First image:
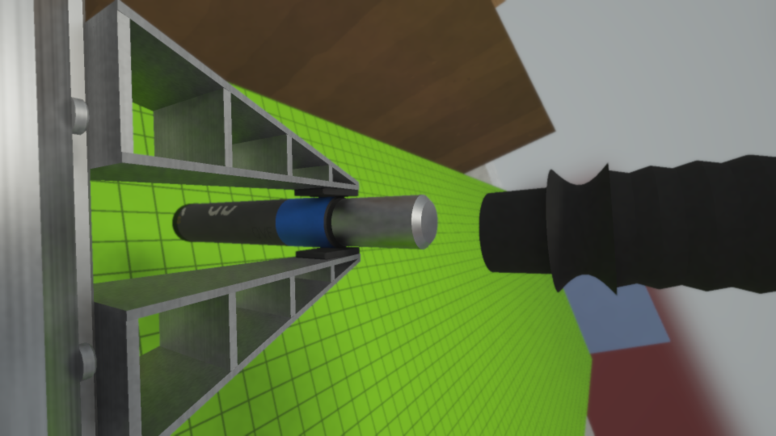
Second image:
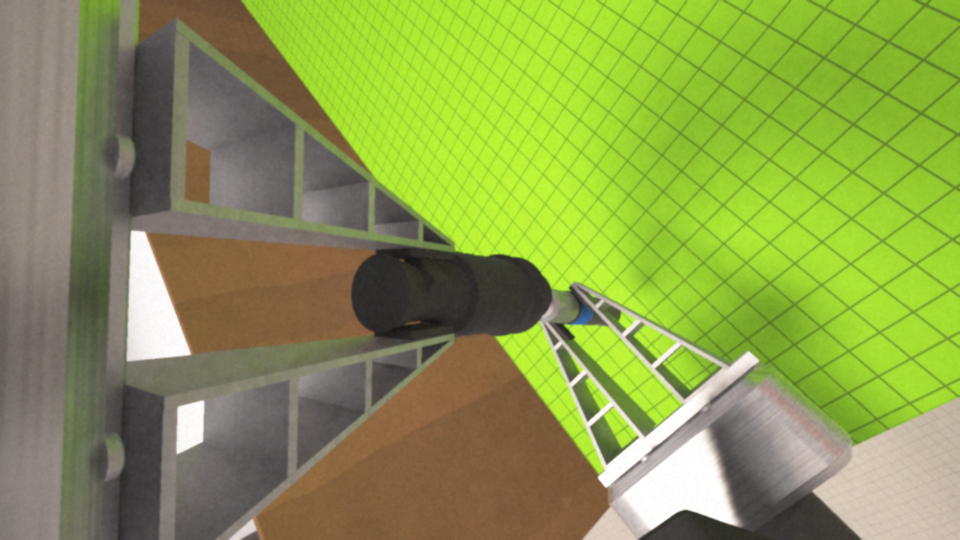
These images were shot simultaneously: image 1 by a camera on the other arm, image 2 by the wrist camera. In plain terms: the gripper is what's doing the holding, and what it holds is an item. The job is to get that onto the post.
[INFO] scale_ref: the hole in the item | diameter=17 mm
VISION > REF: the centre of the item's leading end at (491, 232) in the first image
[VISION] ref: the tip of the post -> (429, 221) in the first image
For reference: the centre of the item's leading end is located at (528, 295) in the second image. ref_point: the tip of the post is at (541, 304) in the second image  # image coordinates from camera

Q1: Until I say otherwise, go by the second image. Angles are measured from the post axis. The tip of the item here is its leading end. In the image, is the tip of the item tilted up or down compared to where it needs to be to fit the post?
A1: up
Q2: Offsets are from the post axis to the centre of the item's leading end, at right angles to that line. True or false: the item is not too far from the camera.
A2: True
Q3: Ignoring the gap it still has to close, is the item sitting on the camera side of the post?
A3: Yes
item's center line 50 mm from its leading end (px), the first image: (745, 223)
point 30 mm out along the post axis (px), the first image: (538, 221)
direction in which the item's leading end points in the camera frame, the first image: [-0.84, 0.06, 0.54]
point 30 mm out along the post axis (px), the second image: (512, 300)
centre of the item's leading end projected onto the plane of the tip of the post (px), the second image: (544, 298)
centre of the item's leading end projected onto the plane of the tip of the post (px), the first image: (431, 231)
